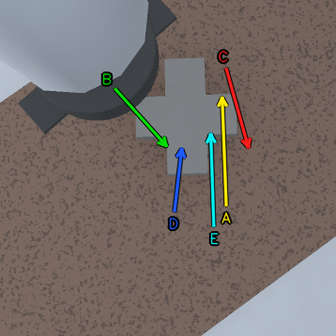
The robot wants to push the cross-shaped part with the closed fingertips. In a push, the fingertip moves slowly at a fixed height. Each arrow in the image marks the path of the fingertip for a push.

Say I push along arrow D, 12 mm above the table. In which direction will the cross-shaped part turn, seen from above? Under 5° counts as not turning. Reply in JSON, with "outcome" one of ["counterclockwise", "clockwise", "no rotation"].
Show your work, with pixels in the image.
The push goes from [174, 210] to [181, 149].
In the image, it goes mostly up.
The center of mass is at [186, 117].
The push's line passes through the center of mass.
Pushing up, through the center of mass, slides it with almost no turn.
Answer: {"outcome": "no rotation"}
